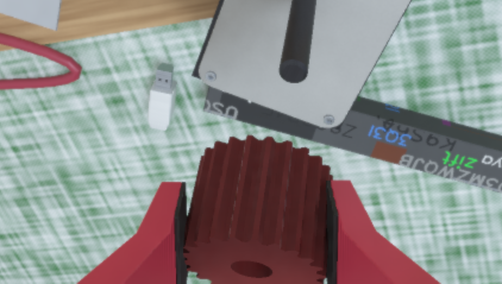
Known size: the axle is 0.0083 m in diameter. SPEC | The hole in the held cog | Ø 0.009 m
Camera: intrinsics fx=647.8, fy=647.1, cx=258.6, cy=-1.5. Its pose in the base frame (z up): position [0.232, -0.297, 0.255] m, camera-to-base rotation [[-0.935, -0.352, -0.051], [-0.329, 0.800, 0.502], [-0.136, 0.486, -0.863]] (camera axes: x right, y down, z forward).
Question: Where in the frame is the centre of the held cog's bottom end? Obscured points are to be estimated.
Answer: (266, 171)
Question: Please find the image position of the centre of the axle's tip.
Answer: (293, 73)
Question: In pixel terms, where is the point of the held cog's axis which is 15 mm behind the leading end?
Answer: (256, 232)
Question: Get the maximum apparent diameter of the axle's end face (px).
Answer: 22 px
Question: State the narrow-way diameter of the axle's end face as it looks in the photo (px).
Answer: 18 px
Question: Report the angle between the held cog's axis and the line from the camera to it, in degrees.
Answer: 62 deg
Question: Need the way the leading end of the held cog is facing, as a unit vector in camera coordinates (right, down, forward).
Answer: [0.14, -0.72, 0.68]
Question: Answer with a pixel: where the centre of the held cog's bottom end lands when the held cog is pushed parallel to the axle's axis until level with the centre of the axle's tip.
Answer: (282, 76)
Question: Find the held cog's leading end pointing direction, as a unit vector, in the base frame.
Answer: [0.09, -0.28, -0.95]
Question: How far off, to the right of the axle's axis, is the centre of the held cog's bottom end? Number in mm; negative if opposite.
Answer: -2.7
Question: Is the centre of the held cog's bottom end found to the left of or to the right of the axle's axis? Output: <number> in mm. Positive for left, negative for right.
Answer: 2.7
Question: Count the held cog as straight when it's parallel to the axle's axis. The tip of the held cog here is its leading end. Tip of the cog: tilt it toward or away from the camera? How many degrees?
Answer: Away, 17°
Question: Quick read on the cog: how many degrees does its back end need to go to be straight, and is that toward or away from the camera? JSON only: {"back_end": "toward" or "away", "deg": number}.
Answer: {"back_end": "toward", "deg": 17}
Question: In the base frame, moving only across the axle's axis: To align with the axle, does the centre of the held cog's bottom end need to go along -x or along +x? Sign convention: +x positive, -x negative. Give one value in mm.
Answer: -2.3
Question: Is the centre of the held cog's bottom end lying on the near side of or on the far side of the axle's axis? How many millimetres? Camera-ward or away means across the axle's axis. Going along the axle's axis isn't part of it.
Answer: far side, 1.7 mm
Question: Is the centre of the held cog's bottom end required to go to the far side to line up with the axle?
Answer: no
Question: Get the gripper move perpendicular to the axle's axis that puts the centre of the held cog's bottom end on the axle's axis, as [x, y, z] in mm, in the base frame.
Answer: [-2.3, -2.3, 0.0]
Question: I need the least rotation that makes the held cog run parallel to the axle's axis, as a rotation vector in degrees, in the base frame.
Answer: [17, 5, 0]
